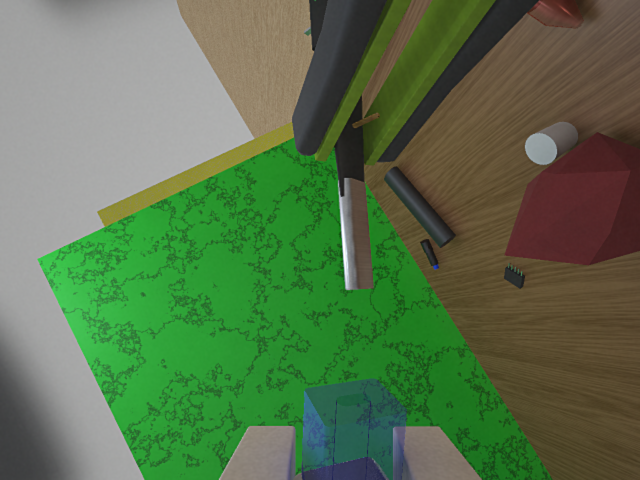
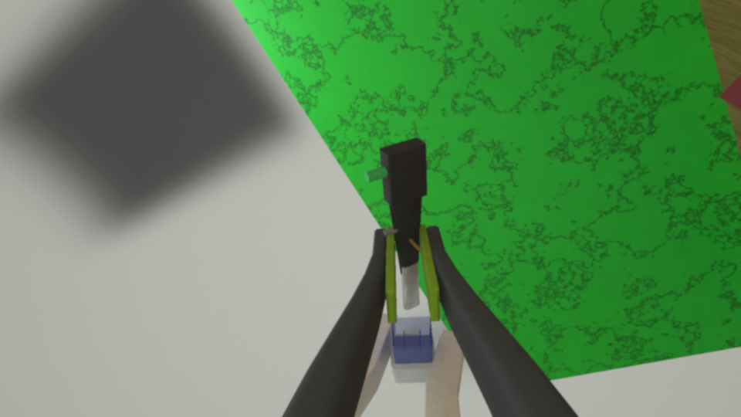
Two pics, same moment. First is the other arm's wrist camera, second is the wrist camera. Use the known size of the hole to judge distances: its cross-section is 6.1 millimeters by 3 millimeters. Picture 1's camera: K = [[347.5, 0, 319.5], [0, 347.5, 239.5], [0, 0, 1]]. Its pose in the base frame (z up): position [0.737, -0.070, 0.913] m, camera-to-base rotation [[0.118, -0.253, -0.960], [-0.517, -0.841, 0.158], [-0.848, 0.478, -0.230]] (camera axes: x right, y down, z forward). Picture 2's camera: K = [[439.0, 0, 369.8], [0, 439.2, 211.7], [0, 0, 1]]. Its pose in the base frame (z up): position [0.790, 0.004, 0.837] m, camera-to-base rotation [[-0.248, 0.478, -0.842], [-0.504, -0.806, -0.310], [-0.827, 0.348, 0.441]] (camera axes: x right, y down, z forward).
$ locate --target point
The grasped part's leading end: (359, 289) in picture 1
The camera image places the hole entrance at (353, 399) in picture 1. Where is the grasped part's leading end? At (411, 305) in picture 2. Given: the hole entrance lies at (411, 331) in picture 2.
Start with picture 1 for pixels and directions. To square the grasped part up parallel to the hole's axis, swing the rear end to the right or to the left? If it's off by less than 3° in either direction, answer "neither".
Right
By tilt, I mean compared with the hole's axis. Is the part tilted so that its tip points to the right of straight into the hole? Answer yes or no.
yes
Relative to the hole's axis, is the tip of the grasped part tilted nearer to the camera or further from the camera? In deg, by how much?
14.4° nearer
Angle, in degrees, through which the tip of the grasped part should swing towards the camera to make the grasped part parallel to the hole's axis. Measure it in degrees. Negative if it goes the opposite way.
-14.4
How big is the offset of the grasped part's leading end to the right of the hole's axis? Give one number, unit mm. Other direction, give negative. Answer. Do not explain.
-0.1
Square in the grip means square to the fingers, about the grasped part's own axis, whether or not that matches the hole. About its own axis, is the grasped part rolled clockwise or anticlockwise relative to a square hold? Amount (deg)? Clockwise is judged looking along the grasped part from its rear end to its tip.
27.2° anticlockwise
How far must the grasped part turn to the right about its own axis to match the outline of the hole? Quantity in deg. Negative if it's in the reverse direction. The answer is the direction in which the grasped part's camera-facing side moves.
-27.2
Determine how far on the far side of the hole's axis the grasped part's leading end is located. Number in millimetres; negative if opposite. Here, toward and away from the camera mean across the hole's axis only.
0.5
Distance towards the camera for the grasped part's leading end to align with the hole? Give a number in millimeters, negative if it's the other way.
0.5
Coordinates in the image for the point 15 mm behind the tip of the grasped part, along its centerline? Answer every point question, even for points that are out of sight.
(353, 199)
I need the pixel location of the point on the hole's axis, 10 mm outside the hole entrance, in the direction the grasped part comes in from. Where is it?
(357, 341)
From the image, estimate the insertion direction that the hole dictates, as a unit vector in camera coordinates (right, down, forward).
[-0.04, 0.99, 0.11]
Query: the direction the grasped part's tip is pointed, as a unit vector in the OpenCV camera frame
[0.06, 0.99, -0.15]
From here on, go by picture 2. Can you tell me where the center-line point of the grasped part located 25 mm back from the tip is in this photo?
(408, 244)
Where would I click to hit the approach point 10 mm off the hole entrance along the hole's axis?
(411, 318)
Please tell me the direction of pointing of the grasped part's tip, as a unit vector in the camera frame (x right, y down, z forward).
[0.09, 0.83, 0.56]
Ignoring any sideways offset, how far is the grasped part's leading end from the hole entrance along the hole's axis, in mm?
18.6 mm
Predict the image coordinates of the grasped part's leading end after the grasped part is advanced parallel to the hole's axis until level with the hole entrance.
(412, 330)
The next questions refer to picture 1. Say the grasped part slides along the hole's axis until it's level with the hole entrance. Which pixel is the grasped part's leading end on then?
(353, 398)
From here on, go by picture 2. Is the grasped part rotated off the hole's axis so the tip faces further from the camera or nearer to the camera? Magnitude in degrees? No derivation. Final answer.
16.2° nearer
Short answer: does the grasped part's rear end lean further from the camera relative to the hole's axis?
Yes
